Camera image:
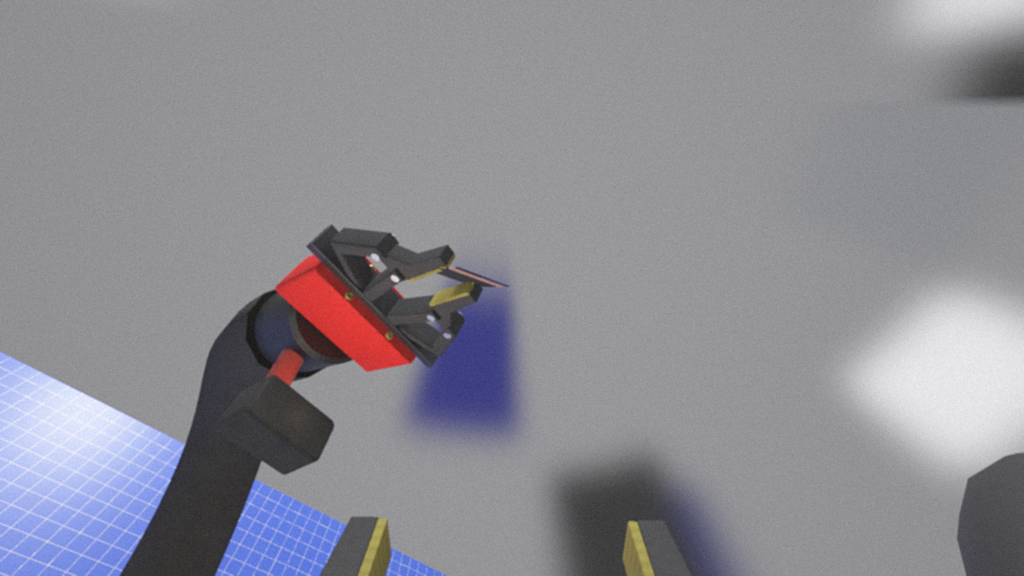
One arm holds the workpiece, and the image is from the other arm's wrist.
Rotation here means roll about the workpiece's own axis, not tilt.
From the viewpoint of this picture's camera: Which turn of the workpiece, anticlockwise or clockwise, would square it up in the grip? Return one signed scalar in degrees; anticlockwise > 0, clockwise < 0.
-28.6

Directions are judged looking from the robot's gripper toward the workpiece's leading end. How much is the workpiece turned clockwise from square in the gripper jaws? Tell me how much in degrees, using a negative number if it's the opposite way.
28.6

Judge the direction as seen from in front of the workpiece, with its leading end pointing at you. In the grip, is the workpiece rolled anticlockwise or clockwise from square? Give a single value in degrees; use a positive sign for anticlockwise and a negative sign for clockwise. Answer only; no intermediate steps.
28.6
